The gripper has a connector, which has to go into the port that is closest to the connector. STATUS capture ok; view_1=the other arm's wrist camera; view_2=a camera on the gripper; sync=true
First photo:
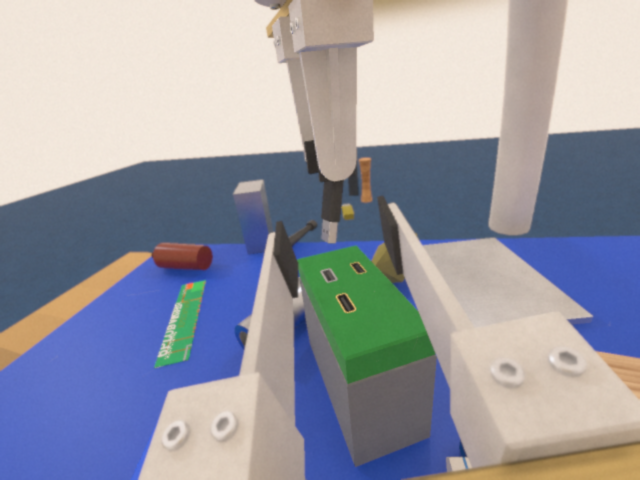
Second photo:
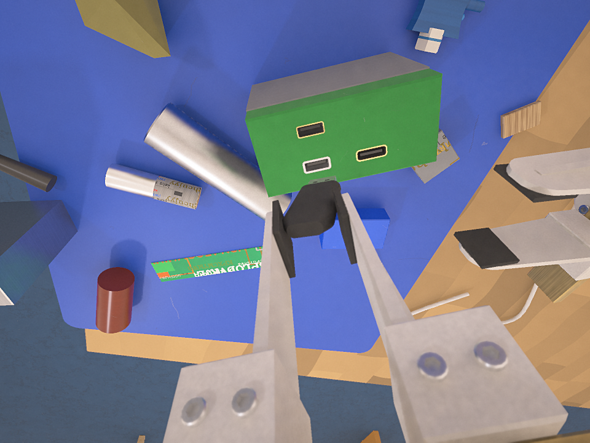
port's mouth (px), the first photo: (328, 275)
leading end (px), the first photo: (328, 241)
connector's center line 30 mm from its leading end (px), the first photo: (333, 187)
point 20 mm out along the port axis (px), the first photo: (325, 245)
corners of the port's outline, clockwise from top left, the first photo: (322, 271), (329, 269), (335, 279), (328, 281)
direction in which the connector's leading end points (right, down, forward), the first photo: [-0.08, 0.98, 0.18]
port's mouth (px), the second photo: (316, 165)
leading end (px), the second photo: (323, 182)
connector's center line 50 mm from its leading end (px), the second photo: (306, 226)
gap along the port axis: 22.7 mm
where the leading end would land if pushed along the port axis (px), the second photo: (317, 161)
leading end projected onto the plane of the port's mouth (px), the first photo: (331, 275)
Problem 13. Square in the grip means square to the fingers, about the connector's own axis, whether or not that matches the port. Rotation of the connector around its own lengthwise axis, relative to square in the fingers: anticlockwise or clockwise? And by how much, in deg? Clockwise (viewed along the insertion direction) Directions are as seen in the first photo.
clockwise, 1.5°
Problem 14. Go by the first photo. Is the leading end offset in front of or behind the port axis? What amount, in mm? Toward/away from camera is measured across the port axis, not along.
in front, 0.1 mm
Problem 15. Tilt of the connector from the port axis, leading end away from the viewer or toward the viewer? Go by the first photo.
toward
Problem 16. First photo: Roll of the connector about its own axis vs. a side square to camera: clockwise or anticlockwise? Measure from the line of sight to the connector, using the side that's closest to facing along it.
anticlockwise
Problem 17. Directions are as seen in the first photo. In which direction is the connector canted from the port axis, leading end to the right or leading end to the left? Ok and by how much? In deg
left, 10.9°
